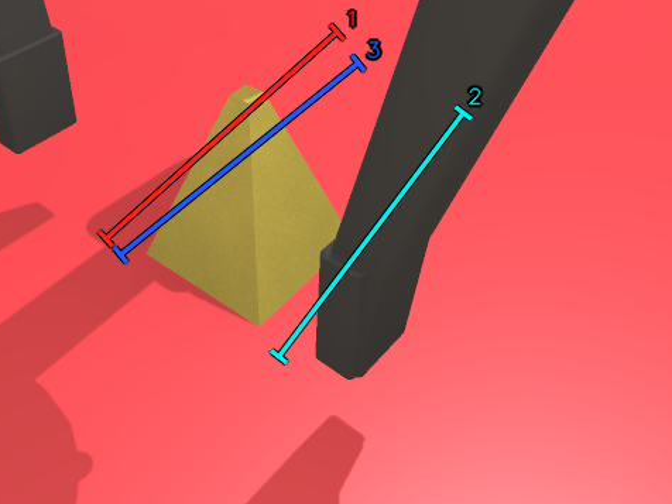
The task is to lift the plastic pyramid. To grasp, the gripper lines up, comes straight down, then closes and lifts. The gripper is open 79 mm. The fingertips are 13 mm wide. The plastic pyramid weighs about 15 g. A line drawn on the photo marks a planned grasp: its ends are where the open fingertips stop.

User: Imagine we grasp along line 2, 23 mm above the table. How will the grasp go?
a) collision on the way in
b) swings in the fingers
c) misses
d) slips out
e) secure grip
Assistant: c
